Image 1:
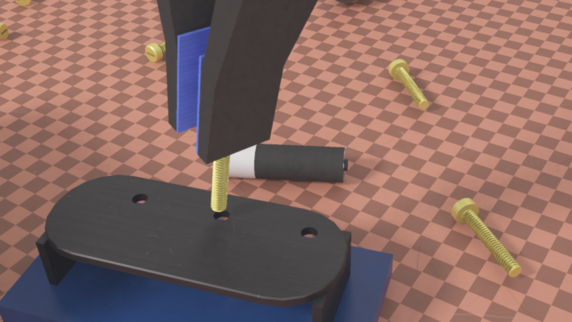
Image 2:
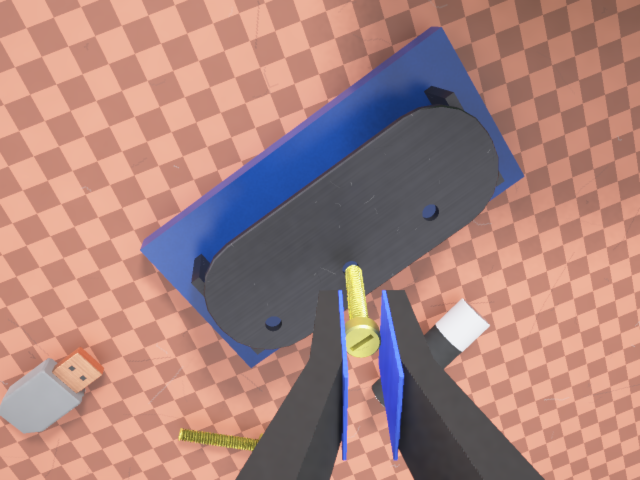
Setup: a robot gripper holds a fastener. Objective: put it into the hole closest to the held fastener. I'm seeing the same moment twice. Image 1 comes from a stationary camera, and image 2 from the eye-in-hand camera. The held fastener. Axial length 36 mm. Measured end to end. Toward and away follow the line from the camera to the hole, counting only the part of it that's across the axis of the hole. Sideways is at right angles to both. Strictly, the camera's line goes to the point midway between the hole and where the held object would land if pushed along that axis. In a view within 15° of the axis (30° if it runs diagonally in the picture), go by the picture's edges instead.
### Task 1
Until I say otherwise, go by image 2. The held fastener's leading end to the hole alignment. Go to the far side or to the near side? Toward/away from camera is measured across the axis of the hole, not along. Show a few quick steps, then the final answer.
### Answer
Image 2: leading end at [353, 272], hole at [350, 269]
Image 1: leading end at [218, 206], hole at [221, 215]
Let g be the gap along the axis, d the offset away from image 2's camera, and s the offset to the right in image 2
s ≈ 0.2 mm
In image 2 it looks 1.1 mm out along the axis: 0.45 g + 0.89 d = 1.1
In image 1 it looks 2.8 mm out along the axis: 0.75 g + 0.53 d + 0.39 s = 2.8
Solving: g = 4.3 mm, d = -0.9 mm
So: Far side
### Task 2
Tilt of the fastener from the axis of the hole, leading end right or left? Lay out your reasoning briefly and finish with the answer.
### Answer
Leading end at [353, 272]
30 mm back along its center line: [360, 329]
If it were straight, that would be at [378, 321]
The difference has a component of 20.2 px left
At about 4.03 px/mm, that's 20.2 / 4.03 = 5.0 mm
Its back end leans asin(5.0 / 30) = 10° that way, so its leading end points right
So: Right
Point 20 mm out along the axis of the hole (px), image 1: [215, 165]
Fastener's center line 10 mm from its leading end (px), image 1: [220, 183]
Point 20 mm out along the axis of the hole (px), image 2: [366, 298]
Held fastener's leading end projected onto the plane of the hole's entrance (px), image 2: [350, 266]
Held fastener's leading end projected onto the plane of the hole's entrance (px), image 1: [219, 216]
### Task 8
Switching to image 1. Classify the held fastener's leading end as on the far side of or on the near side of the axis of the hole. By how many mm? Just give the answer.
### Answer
0.5 mm to the near side
